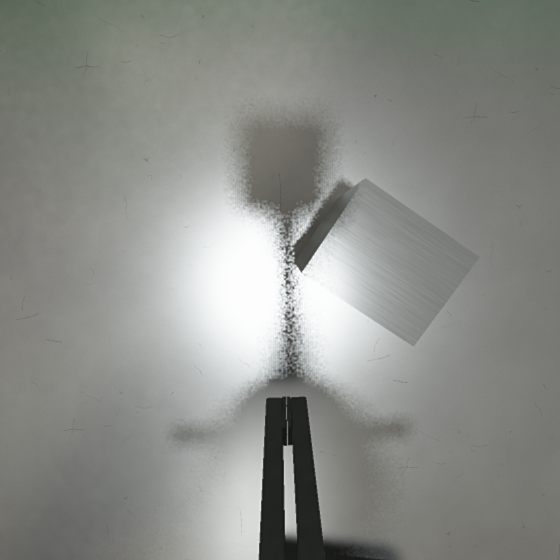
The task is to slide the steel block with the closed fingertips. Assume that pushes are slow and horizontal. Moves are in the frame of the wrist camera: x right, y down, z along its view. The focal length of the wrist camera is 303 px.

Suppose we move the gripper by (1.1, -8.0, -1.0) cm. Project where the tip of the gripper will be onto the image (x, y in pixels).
(313, 223)

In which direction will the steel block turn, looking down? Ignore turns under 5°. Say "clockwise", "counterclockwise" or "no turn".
clockwise

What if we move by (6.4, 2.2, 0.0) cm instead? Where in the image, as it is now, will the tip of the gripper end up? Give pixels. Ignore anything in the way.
(429, 455)
